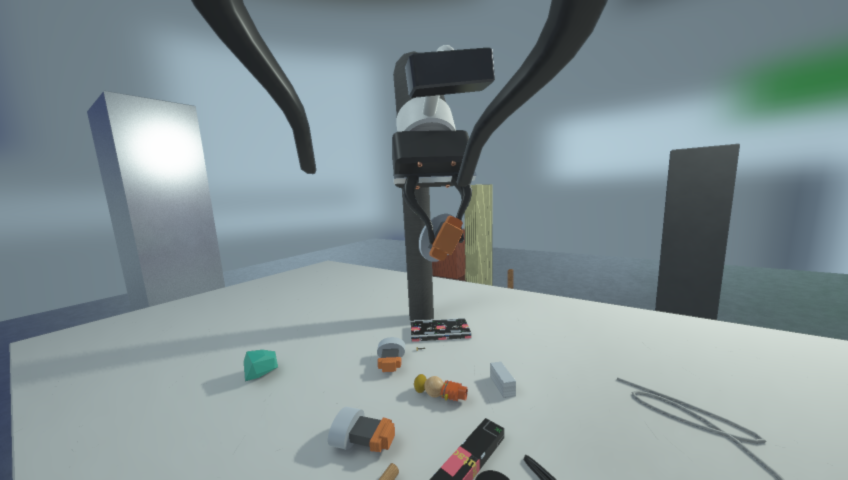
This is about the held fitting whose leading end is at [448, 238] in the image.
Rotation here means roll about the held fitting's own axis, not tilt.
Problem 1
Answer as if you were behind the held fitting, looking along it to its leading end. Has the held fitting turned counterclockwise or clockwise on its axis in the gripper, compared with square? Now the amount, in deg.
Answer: 30 degrees counterclockwise
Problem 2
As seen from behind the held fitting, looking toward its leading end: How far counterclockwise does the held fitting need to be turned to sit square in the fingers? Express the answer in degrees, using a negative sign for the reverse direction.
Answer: -30
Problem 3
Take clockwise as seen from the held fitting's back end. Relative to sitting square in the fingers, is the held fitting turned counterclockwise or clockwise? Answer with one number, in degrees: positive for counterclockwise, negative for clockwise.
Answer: 30
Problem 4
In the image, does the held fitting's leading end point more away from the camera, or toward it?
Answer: toward
